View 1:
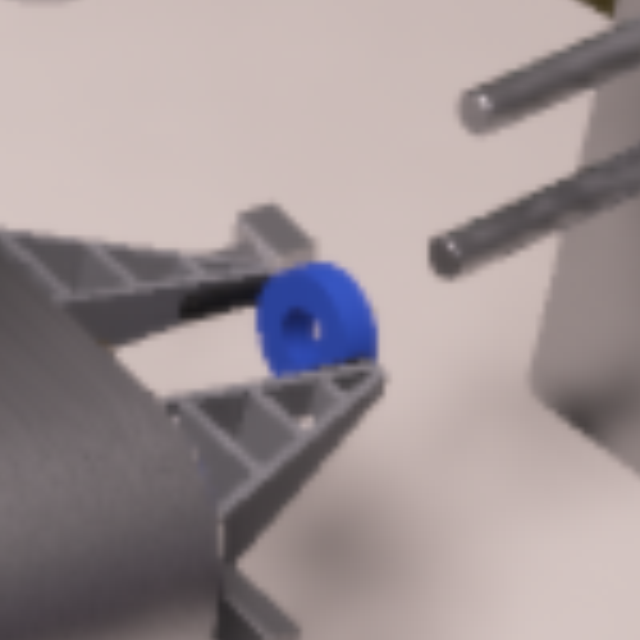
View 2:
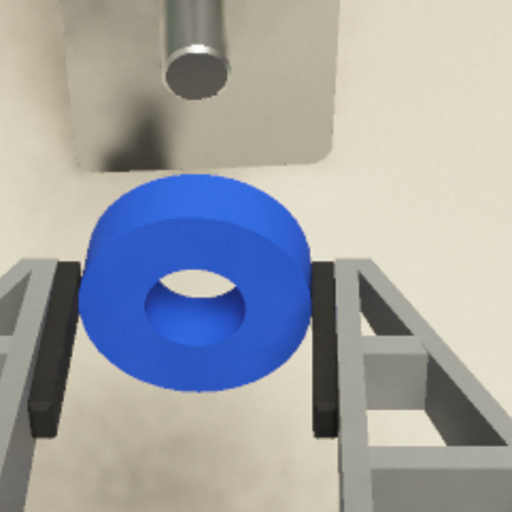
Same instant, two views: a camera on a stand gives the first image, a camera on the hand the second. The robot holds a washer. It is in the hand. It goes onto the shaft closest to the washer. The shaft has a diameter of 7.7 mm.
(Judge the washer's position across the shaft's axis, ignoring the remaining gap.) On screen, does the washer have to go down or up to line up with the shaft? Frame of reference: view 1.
Up
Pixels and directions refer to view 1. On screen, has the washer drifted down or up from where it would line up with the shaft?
Down
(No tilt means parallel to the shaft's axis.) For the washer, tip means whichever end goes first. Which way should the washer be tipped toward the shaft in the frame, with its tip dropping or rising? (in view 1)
rising
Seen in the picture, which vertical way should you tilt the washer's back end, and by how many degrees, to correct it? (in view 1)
Down, 7.9°
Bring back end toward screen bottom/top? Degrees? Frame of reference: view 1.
Toward screen bottom, 7.9°
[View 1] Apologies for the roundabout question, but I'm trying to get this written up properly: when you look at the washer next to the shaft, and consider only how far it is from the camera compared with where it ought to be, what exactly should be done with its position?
Move it closer to the camera
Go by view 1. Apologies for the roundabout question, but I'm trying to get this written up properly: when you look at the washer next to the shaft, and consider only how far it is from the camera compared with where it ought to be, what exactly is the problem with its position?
It's too far from the camera
